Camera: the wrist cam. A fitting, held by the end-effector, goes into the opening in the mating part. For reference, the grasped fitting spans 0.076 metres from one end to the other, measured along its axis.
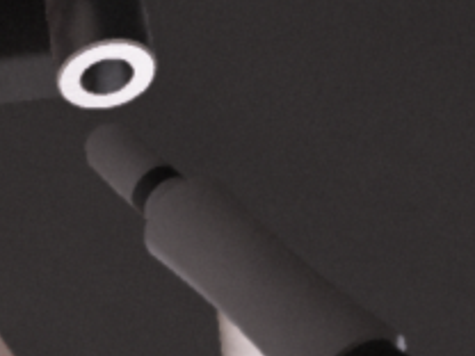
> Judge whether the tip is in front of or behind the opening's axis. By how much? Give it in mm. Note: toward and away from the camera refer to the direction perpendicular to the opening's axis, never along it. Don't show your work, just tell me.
3 mm in front
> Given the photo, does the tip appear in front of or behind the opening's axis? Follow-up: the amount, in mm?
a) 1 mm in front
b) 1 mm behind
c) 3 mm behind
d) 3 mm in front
d
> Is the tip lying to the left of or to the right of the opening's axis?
Left
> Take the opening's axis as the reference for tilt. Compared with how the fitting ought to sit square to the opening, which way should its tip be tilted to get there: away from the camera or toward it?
Toward it
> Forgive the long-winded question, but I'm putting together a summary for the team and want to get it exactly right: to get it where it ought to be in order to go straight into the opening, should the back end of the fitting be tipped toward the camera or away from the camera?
Away
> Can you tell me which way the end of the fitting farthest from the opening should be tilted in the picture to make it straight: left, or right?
Left
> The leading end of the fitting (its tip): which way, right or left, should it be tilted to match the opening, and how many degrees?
Right, 25.1°
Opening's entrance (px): [106, 77]
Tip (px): [102, 140]
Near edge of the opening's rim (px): [104, 59]
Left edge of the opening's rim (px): [80, 83]
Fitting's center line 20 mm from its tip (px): [205, 236]
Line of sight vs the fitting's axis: 44.7 degrees
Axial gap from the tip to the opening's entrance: 11 mm
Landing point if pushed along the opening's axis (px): [89, 65]
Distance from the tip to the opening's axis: 3 mm
